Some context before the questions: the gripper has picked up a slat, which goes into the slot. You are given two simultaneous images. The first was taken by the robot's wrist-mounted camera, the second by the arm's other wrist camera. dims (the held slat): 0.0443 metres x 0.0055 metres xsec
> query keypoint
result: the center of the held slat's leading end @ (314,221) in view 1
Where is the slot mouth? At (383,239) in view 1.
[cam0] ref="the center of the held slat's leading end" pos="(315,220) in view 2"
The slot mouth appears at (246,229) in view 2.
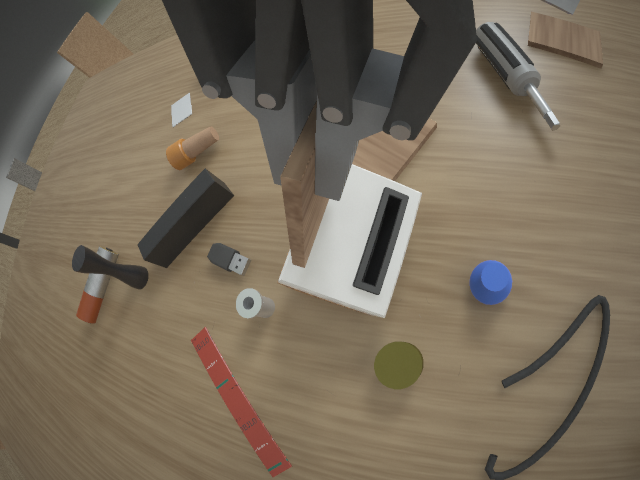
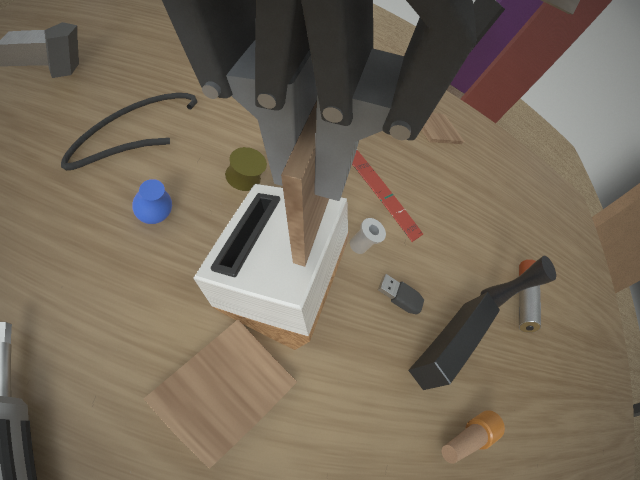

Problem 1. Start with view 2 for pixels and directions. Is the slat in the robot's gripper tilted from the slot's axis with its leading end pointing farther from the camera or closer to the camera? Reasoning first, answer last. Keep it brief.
Leading end at (315,220)
20 mm back along its center line: (315,196)
If it were straight, that would be at (310,186)
The difference has a component of 9.7 px closer to the camera
At about 1.67 px/mm, that's 9.7 / 1.67 = 5.8 mm
Its rear end leans asin(5.8 / 20) = 17° that way, so its leading end points farther from the camera
Final answer: farther
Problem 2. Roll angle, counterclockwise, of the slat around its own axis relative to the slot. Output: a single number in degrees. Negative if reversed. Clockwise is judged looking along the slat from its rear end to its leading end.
1
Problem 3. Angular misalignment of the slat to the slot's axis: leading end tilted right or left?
left
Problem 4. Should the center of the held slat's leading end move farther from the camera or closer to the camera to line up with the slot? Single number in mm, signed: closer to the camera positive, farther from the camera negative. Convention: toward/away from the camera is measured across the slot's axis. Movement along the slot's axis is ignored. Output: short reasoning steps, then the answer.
View 2: leading end at (315,220), slot at (246,229)
View 1: leading end at (314,221), slot at (383,239)
Let g be the gap along the axis, d the offset away from view 2's camera, and s the offset to the right in view 2
s ≈ 31.8 mm
In view 2 it looks -6.4 mm out along the axis: 0.71 g + 0.7 d - 0.09 s = -6.4
In view 1 it looks -20.3 mm across the axis (down is positive): 0.98 d - 0.21 s = -20.3
Solving: g = 8.7 mm, d = -13.9 mm
Final answer: -13.9
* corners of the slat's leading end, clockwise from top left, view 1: (323,181), (334,184), (304,268), (292,264)
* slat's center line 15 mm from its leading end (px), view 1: (315,204)
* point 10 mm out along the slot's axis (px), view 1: (389,235)
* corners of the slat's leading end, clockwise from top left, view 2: (323,180), (334,183), (305,267), (292,263)
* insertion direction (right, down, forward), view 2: [0.09, 0.64, 0.77]
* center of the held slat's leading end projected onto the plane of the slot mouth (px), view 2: (316,233)
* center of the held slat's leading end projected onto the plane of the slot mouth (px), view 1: (312,225)
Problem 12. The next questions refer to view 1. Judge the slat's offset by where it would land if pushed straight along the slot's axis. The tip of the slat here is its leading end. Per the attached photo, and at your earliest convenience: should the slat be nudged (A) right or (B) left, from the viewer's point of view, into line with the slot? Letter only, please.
A
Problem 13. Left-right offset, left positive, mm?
34.2 mm
